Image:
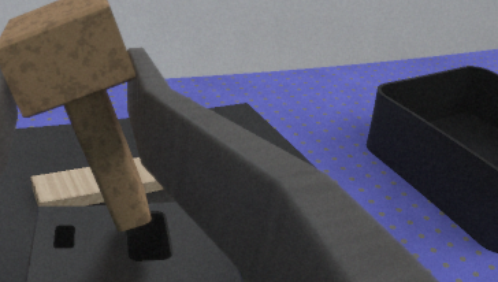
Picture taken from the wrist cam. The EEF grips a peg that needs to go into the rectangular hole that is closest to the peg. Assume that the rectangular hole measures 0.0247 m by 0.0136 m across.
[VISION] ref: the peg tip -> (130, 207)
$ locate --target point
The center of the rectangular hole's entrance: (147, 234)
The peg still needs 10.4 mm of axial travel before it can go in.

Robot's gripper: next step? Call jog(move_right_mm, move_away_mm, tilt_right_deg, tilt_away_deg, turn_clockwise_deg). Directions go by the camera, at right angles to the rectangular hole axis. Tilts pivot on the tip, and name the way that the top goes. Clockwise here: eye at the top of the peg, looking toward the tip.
jog(5.9, -1.5, 19, 1, 2)
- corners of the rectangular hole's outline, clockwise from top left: (125, 213), (163, 211), (172, 257), (129, 260)
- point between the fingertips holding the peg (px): (71, 84)
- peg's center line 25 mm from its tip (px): (105, 144)
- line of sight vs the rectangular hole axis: 50°
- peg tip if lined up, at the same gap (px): (148, 210)
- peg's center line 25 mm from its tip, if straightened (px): (132, 140)
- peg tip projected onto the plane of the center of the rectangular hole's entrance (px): (129, 231)
